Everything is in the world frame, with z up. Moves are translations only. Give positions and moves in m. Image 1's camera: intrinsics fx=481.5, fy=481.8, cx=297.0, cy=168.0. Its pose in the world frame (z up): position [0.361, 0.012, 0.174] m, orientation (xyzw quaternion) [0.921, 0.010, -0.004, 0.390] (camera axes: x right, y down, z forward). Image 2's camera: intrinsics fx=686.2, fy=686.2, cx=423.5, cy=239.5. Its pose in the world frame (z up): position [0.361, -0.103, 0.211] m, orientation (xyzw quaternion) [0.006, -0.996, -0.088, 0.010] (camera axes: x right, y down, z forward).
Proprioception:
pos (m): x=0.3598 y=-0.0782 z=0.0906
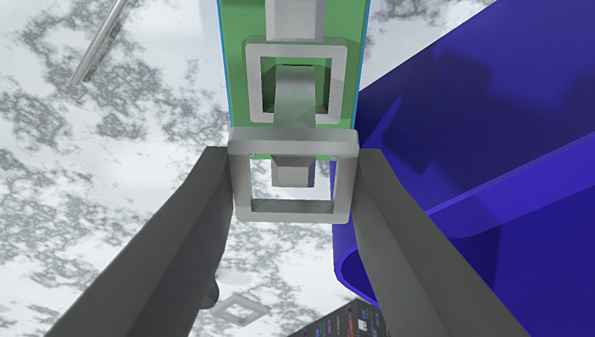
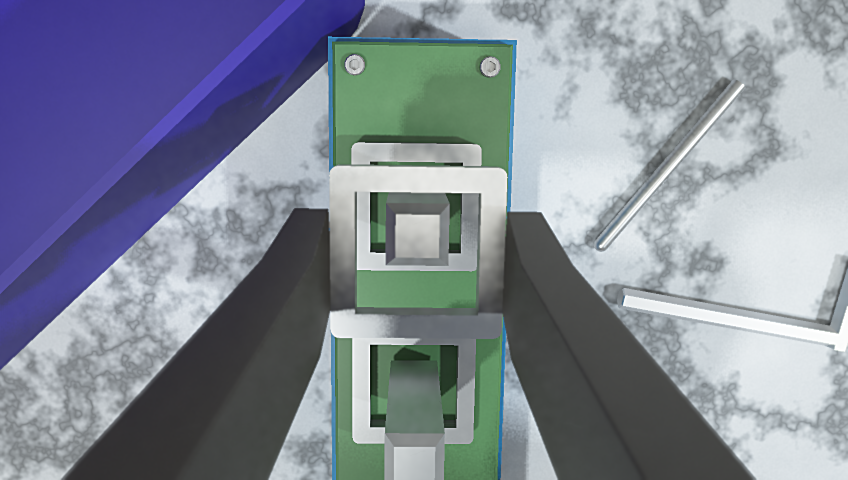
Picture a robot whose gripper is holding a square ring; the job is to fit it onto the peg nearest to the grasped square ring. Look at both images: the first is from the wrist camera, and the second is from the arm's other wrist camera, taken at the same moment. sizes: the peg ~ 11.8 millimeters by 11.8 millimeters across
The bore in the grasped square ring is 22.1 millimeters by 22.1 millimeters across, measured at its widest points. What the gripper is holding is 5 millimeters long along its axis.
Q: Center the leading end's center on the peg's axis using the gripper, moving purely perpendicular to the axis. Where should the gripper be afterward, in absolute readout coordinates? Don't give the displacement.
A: x=0.3598 y=-0.0806 z=0.0906
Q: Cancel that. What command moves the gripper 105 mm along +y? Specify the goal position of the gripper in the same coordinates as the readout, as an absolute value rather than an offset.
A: x=0.3598 y=0.0268 z=0.0906
